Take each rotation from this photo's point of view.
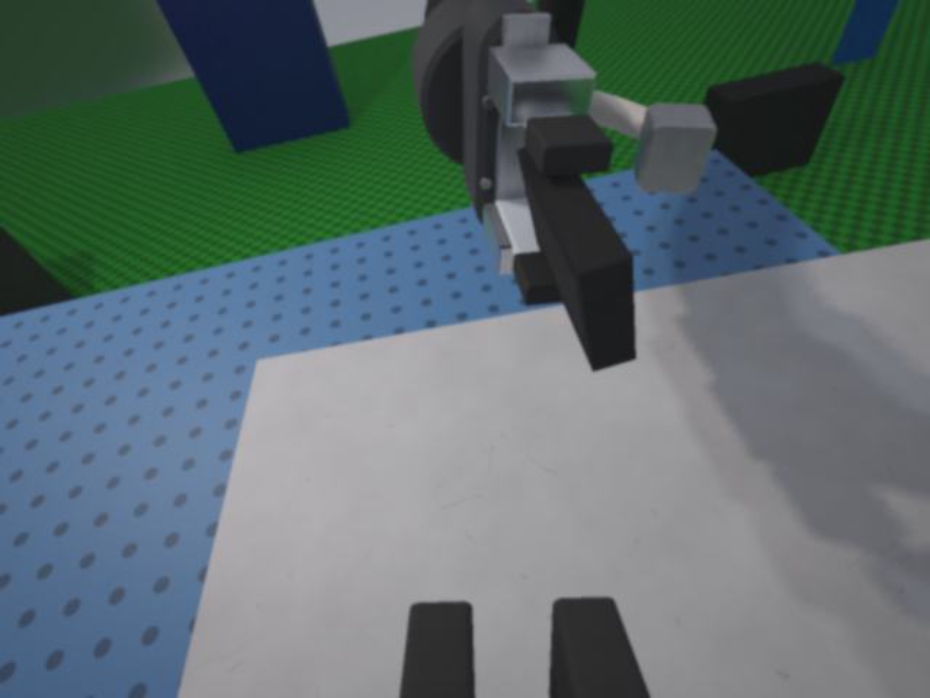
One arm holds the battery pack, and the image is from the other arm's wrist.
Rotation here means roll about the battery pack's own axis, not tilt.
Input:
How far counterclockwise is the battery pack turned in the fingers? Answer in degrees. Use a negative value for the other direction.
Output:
17
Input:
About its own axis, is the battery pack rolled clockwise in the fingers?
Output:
No
